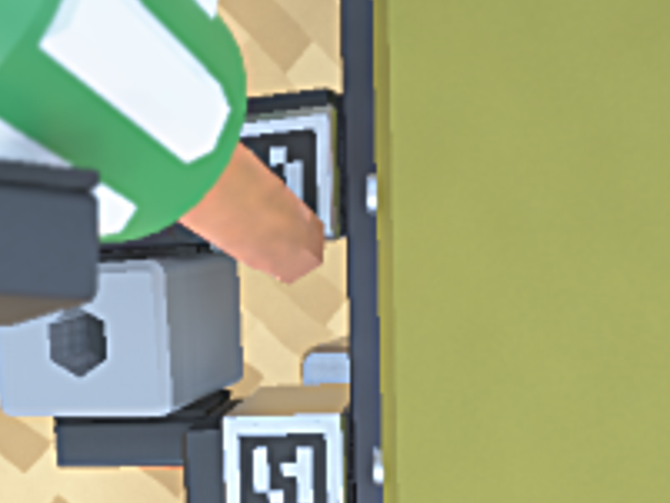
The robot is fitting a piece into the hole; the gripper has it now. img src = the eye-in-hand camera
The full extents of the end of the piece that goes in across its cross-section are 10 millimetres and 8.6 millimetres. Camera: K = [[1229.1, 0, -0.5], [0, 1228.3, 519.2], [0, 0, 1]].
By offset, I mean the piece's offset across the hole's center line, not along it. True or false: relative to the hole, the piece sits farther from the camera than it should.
False
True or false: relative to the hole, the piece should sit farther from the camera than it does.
True
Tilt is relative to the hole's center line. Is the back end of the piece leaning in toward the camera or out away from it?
toward
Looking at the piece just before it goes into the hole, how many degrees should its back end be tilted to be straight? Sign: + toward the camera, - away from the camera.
-6°
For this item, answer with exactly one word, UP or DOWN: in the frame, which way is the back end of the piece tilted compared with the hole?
UP
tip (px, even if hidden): (291, 247)
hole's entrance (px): (77, 341)
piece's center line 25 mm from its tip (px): (230, 199)
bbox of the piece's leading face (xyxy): [262, 215, 321, 278]
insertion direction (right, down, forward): [0.52, -0.25, 0.82]
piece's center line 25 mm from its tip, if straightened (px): (217, 261)
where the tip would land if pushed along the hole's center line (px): (294, 246)
